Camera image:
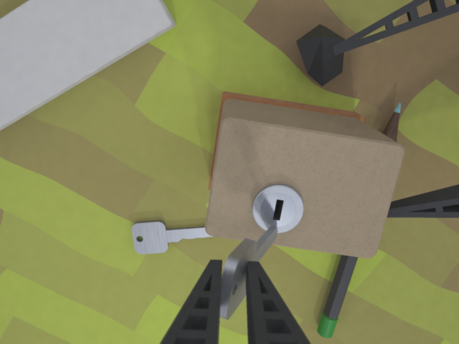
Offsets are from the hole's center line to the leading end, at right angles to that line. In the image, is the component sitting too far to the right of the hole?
No
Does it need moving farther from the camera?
No.
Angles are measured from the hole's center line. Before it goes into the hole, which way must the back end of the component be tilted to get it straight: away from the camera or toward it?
The back end must be tilted 9.9° away from the camera.
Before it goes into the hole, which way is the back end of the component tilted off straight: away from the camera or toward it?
The back end is tilted 9.9° toward the camera.
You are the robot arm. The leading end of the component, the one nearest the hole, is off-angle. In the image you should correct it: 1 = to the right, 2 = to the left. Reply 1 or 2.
2
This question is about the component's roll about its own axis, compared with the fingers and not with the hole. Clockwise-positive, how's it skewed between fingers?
+7.4°
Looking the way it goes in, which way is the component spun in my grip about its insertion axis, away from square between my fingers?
Clockwise
